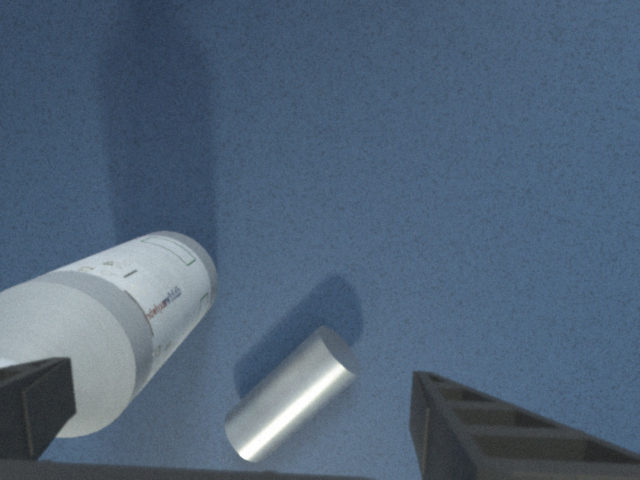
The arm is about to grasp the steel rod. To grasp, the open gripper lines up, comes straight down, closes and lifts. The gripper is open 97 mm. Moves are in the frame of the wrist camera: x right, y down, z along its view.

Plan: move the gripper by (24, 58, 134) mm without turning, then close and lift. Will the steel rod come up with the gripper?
No.

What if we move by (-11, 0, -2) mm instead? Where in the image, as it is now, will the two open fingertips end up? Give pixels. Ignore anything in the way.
(33, 387) and (373, 401)

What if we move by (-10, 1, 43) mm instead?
(114, 348) and (359, 358)

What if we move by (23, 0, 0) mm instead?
(152, 385) and (491, 399)

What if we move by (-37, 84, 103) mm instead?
(122, 470) and (298, 479)
